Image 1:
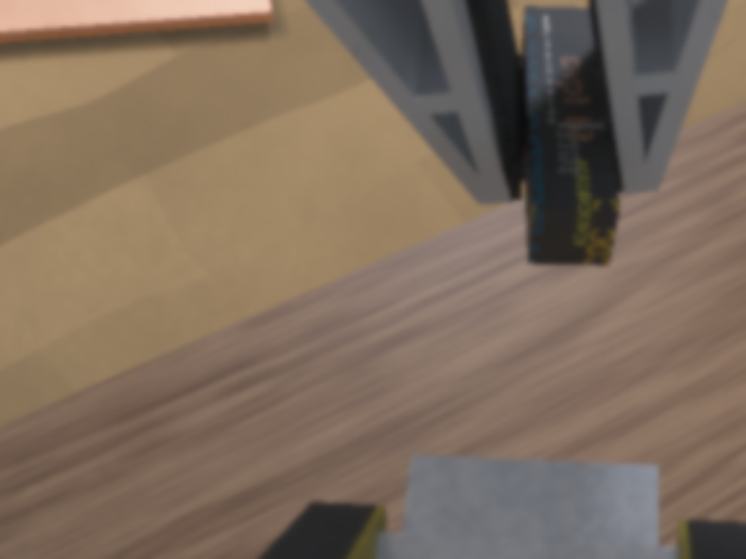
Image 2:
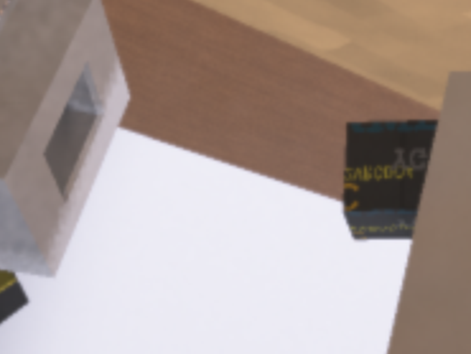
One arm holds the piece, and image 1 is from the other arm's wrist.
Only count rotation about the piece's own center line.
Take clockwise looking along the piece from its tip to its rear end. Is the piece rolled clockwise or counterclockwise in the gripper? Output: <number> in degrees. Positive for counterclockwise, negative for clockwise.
-12

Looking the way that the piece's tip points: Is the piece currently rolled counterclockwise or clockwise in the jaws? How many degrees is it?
counterclockwise, 12°
